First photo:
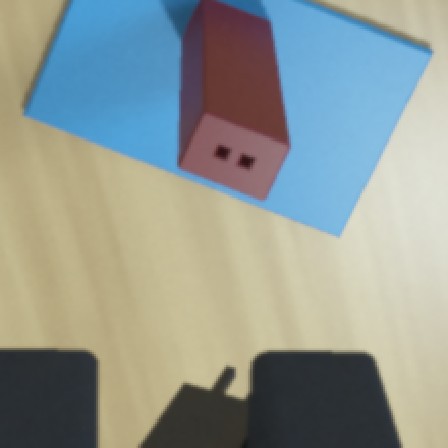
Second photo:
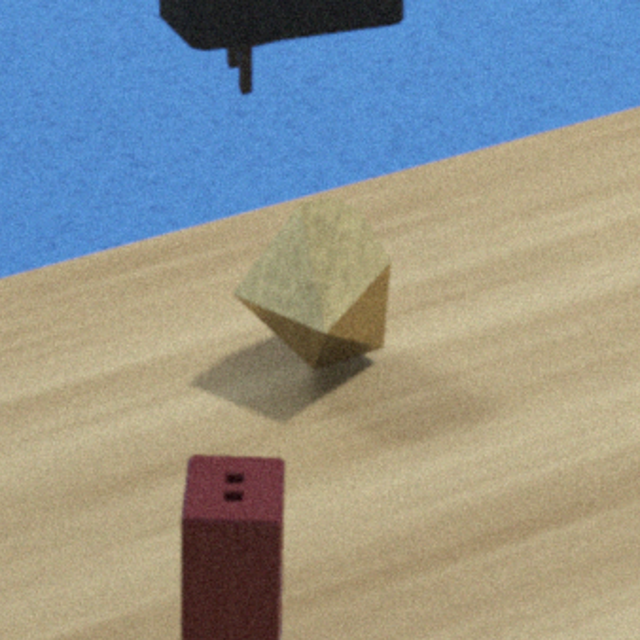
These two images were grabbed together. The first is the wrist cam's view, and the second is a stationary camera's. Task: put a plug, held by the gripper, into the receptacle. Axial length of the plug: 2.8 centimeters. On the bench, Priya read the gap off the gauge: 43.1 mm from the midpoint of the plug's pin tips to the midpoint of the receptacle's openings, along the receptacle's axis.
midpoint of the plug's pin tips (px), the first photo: (247, 375)
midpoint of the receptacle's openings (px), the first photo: (234, 157)
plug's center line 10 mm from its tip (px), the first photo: (213, 430)
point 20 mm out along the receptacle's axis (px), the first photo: (239, 242)
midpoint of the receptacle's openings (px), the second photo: (234, 487)
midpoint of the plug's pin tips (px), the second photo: (239, 77)
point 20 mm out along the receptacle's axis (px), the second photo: (236, 303)
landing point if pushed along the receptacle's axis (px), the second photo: (234, 487)
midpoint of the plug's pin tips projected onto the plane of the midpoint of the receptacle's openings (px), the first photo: (234, 157)
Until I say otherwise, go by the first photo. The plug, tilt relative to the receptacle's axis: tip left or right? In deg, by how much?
20° right
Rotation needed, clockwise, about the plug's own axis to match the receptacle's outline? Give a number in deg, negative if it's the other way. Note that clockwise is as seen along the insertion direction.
21
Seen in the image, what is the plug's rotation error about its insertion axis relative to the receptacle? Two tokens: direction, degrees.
anticlockwise 21
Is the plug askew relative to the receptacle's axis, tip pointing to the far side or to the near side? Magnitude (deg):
10° to the far side
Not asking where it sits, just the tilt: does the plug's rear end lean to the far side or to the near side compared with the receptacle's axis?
near side
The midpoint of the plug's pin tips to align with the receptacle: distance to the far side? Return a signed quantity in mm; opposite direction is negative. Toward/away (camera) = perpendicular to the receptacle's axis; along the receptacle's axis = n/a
0.0
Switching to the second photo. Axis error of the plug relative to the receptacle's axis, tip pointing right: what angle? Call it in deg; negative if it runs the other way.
1
